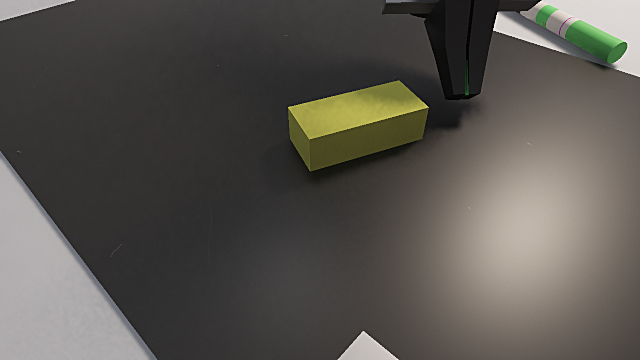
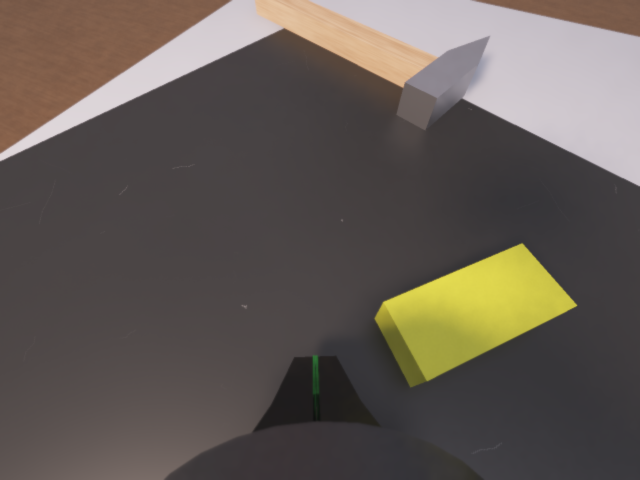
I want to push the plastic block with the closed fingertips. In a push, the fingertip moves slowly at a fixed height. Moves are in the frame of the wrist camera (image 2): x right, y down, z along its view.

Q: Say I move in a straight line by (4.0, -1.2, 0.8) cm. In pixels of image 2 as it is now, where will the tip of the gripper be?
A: (414, 334)

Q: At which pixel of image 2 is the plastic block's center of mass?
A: (468, 312)

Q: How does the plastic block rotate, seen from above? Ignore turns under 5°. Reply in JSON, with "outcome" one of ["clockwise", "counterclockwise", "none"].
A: {"outcome": "none"}

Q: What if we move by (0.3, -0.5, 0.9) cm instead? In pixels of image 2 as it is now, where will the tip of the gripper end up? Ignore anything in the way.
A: (323, 352)

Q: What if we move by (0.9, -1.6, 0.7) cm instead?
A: (339, 325)

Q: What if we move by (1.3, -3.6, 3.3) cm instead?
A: (343, 268)
